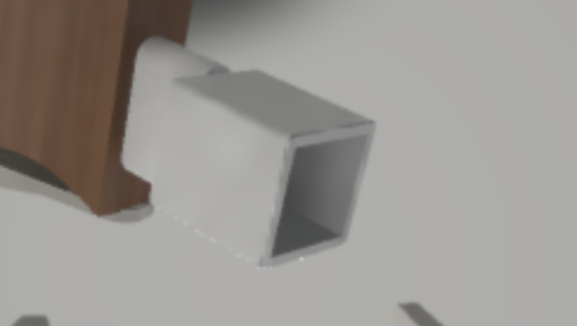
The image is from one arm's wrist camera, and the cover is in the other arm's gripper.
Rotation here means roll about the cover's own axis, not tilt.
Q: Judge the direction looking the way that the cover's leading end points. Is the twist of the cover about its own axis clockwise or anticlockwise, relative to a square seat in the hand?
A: Anticlockwise
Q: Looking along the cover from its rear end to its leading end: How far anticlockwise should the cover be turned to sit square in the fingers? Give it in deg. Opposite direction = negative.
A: -5
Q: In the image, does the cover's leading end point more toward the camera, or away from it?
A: Toward
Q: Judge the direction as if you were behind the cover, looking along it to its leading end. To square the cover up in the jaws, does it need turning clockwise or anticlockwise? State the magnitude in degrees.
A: Clockwise, 5°
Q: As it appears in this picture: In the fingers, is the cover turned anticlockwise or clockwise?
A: Clockwise
